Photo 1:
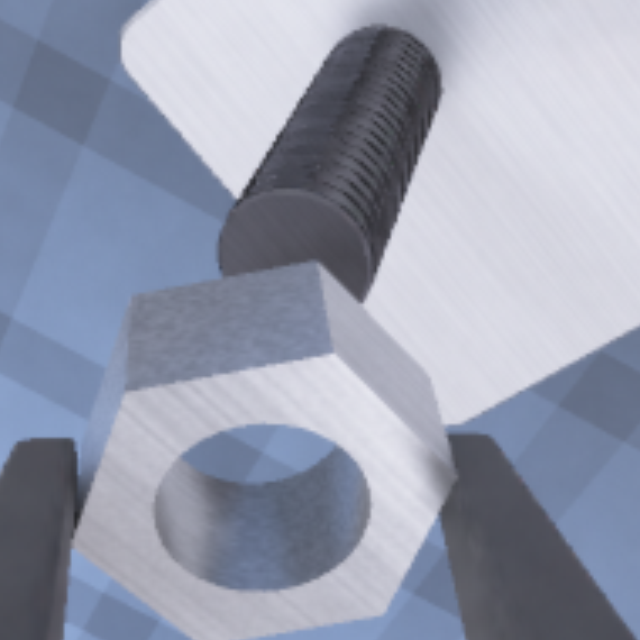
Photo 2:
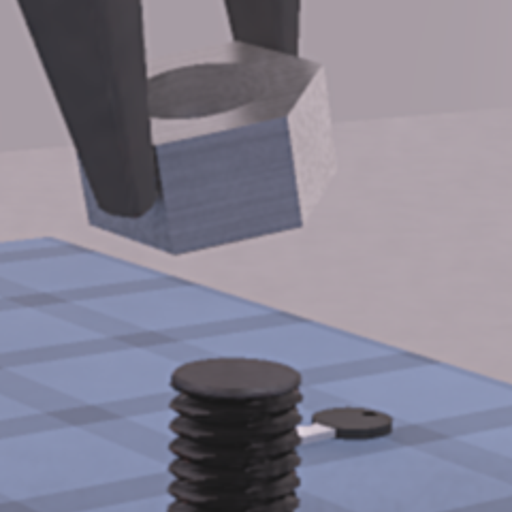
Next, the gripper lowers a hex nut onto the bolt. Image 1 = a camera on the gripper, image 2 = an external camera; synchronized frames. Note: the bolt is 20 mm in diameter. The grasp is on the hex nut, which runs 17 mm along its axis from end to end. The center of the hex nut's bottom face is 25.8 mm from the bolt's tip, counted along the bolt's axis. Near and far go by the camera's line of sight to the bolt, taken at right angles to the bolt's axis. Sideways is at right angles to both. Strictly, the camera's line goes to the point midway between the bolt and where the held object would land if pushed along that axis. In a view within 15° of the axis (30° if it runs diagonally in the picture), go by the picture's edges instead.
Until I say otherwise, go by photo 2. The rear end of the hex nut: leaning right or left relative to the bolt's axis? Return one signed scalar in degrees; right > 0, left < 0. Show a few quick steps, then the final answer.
Leading end at (214, 198)
10 mm back along its center line: (204, 135)
If it were straight, that would be at (216, 130)
The difference has a component of 11.2 px left
At about 6.99 px/mm, that's 11.2 / 6.99 = 1.6 mm
Its rear end leans asin(1.6 / 10) = 9° that way, so its leading end points right
Final answer: -9
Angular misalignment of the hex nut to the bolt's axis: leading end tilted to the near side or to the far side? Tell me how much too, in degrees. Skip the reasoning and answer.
far side, 14°
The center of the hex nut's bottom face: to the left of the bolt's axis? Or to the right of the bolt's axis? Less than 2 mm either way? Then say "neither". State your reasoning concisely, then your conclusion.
Leading end at (214, 198), bolt at (236, 372)
Gap along the axis ≈ 25.8 mm
Pushed straight on, it lands at (210, 372)
Its miss has a component of 26.4 px left
Scale that way ≈ 6.85 px/mm
Offset = 26.4 / 6.85 = 3.9 mm
Final answer: left
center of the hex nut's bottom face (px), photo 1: (254, 406)
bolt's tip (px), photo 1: (293, 264)
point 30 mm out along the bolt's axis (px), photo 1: (226, 399)
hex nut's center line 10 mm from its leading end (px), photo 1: (259, 465)
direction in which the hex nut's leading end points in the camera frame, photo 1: [-0.07, -0.56, 0.83]
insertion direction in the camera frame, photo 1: [0.22, -0.52, 0.82]
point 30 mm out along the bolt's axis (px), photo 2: (242, 170)
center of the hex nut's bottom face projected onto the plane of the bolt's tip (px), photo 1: (307, 290)
